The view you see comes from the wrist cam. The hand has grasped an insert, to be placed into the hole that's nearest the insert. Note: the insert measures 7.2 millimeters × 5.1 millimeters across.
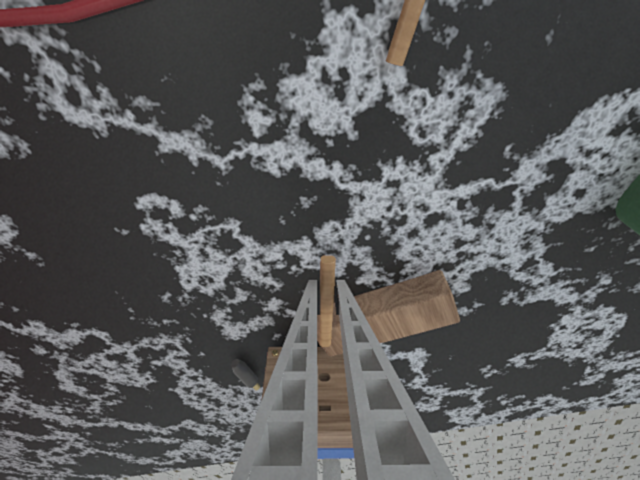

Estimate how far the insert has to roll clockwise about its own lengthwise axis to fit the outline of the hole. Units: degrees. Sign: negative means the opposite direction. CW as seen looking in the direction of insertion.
0
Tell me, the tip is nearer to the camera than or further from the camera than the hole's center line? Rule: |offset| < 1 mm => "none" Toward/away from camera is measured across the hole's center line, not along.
Further
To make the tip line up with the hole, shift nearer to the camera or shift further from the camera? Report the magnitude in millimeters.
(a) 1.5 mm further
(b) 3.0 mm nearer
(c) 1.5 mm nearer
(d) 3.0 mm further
b
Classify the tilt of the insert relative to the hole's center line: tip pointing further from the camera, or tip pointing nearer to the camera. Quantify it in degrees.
Further, 5°
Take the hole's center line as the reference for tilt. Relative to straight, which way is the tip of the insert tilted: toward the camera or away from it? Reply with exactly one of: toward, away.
away
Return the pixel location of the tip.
(325, 343)
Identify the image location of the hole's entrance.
(324, 377)
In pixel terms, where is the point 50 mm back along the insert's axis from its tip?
(326, 294)
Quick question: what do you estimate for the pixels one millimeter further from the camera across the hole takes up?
1.4
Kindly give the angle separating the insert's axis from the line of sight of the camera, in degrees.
29°
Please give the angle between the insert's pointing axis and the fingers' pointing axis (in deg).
66°
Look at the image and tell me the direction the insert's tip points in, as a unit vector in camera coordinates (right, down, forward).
[-0.01, 0.73, 0.69]
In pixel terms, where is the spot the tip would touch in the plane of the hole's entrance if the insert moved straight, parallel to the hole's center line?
(324, 373)
